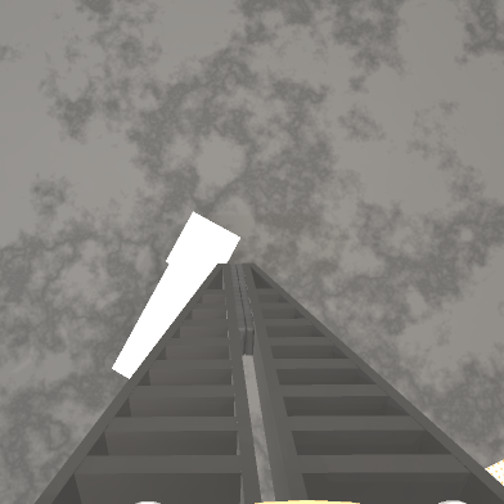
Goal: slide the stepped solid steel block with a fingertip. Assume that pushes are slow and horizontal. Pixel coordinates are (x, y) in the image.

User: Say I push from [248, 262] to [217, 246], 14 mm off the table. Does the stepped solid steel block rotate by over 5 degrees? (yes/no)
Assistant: yes
